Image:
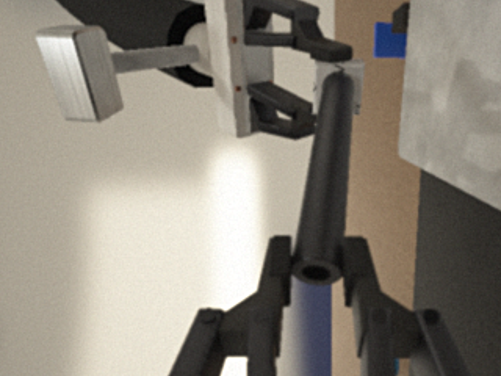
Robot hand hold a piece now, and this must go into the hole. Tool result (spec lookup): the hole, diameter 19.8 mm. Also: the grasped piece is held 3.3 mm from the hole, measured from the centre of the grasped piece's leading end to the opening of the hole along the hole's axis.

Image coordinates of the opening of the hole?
[338, 88]
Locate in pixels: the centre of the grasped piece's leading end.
[338, 89]
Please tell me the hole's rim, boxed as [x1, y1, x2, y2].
[321, 71, 355, 105]
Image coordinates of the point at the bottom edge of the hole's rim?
[337, 105]
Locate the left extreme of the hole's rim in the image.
[321, 88]
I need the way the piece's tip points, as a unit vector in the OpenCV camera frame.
[0.11, -0.74, 0.66]
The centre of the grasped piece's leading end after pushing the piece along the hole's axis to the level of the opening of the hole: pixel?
[338, 88]
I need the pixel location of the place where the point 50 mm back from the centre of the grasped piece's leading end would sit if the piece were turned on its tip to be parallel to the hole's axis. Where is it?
[340, 118]
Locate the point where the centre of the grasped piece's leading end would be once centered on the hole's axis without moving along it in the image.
[338, 89]
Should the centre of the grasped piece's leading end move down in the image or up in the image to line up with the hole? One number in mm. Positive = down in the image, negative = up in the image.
0.2
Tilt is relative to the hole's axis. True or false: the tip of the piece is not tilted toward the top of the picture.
False
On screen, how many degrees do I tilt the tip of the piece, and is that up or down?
16°, down
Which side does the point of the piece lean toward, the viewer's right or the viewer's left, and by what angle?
The viewer's right, 4°
